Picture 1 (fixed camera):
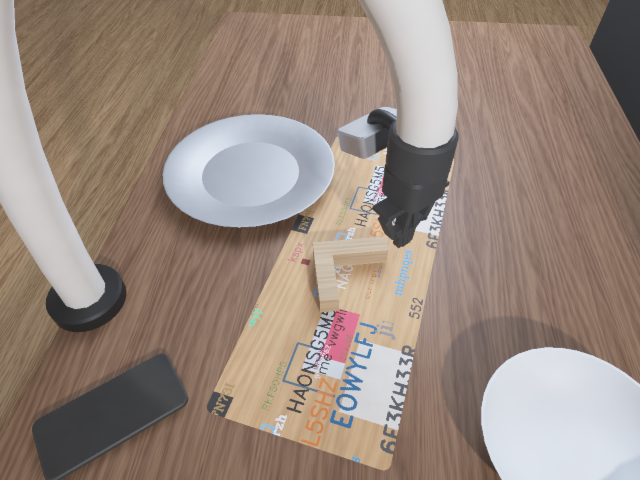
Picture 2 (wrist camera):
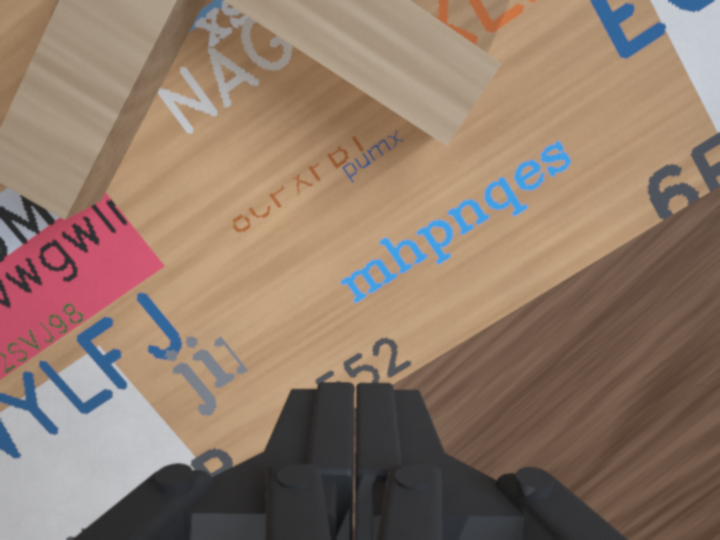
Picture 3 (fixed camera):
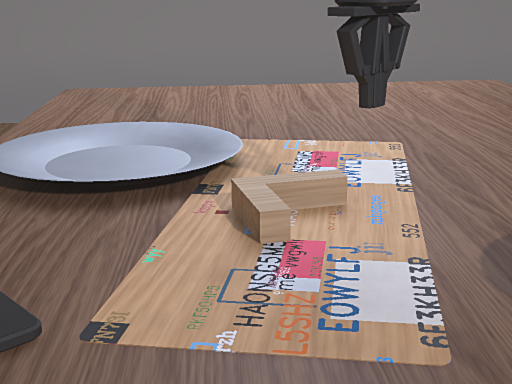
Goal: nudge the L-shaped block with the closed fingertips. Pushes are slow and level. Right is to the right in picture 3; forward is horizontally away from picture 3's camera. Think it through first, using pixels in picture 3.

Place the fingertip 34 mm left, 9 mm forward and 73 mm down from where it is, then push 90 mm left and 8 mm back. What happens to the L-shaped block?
Center of mass: (279, 199)
Path: (325, 194) to (213, 198)
Looking along the push, its line passes 12 mm left of the center of mass.
Pushing on the left turns it clockwise.
Answer: It slides, and turns clockwise by about 35° (seen from above).
